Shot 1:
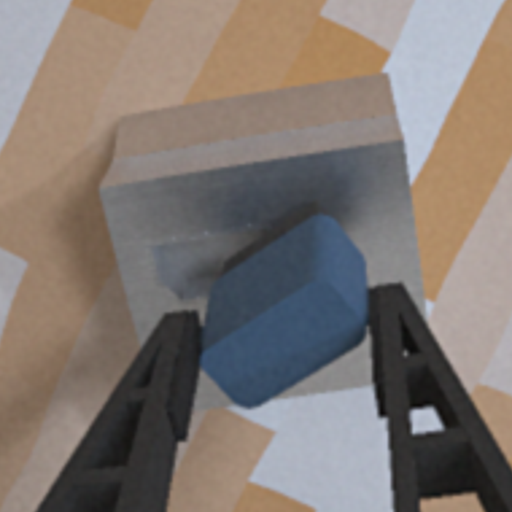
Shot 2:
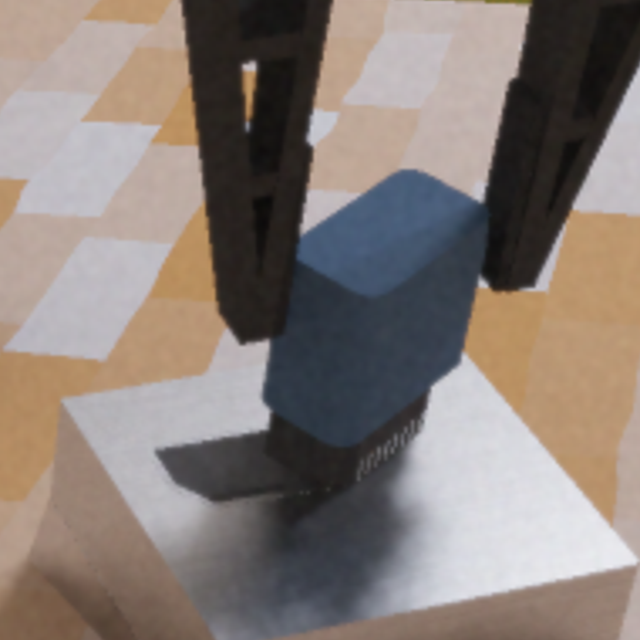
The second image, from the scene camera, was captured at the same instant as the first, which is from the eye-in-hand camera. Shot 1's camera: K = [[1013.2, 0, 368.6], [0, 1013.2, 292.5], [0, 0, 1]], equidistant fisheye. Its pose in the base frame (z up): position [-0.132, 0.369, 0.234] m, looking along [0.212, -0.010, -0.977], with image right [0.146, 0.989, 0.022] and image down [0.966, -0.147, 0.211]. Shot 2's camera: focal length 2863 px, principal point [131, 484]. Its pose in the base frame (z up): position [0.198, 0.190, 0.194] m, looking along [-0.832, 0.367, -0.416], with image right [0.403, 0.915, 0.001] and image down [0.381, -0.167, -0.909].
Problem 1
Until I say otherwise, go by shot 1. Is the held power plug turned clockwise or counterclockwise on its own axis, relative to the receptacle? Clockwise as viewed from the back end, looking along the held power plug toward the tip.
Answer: Counterclockwise
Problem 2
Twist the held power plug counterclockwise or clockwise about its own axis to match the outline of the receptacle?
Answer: Clockwise
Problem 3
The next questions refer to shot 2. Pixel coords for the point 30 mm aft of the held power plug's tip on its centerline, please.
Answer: [387, 251]
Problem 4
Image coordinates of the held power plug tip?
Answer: [350, 437]
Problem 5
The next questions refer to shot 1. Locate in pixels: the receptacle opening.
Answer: [214, 266]
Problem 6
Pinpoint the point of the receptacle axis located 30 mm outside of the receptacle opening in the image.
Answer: [200, 342]
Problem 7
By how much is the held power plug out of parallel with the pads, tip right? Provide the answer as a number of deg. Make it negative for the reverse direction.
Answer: -1
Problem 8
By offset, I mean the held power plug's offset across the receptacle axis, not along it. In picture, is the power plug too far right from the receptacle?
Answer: Yes
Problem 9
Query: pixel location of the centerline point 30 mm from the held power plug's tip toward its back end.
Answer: [283, 337]
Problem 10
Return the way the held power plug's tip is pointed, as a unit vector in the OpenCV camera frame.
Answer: [-0.04, -0.50, 0.87]
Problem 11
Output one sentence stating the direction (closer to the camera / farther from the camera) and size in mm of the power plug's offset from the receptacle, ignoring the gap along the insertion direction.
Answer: The power plug is 5 mm closer to the camera.
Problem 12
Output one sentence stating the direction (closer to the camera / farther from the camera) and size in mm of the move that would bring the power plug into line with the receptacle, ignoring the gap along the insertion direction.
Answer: Move it 5 mm farther from the camera.
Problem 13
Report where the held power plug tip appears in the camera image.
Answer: [288, 252]
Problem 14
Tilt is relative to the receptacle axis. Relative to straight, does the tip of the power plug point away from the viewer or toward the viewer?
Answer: toward
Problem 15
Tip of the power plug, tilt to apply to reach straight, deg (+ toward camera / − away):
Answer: -3°
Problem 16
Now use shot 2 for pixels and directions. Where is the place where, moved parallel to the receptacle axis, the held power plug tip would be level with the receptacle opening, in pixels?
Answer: [349, 442]
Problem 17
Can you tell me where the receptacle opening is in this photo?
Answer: [251, 464]
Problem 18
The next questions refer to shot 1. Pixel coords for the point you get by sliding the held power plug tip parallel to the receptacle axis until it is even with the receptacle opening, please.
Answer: [288, 251]
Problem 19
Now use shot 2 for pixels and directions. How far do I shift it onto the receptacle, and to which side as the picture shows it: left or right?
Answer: 12 mm to the left
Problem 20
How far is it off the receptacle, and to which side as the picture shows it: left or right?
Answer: 12 mm to the right
